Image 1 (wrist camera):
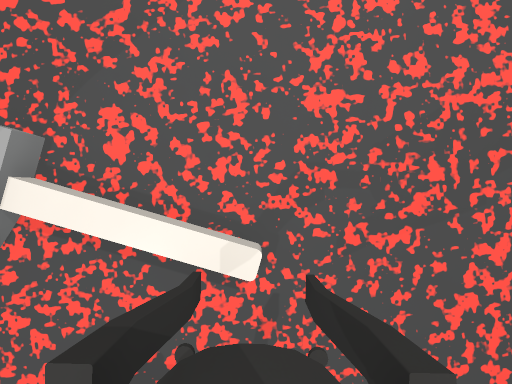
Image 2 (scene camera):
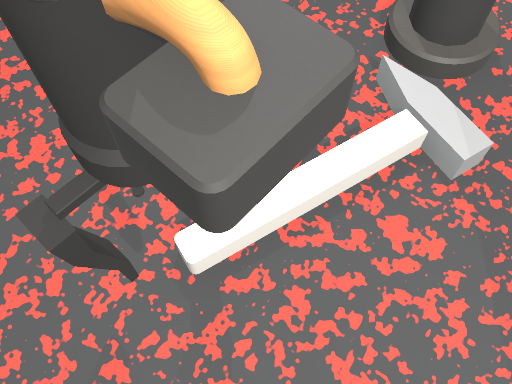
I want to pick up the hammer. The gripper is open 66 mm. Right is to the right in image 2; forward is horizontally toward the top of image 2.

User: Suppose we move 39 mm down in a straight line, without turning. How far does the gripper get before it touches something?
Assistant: About 22 mm
